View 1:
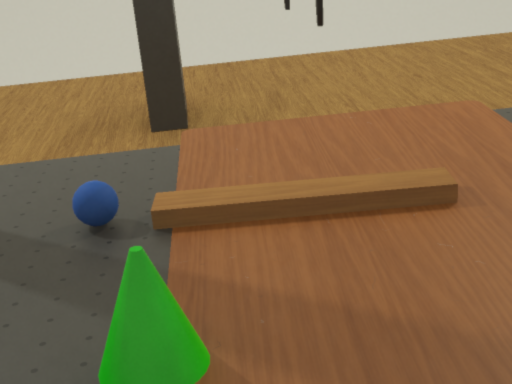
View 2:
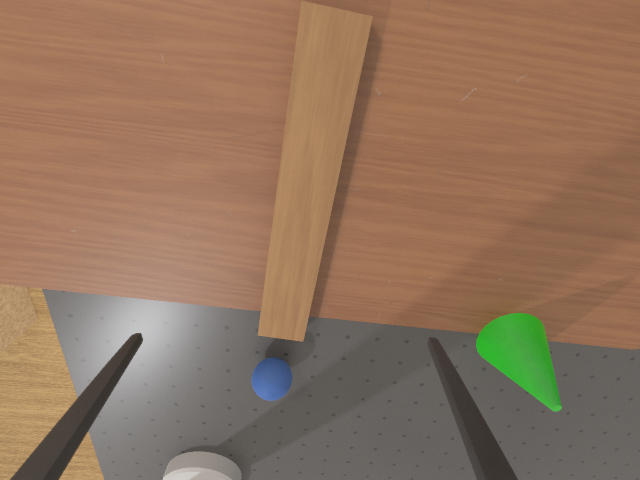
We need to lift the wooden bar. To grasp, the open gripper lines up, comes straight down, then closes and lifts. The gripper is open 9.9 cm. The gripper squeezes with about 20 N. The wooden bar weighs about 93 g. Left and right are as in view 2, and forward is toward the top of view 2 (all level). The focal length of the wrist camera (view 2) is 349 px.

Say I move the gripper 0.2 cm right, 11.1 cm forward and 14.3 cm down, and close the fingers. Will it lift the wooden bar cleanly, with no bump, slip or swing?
No

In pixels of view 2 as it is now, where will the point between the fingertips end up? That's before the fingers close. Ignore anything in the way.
[301, 7]

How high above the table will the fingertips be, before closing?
0.9 cm

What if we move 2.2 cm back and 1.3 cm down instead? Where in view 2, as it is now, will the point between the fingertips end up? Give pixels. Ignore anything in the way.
[290, 356]

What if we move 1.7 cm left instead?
[235, 338]

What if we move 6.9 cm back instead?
[293, 457]

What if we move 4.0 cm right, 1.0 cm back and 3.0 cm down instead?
[383, 306]
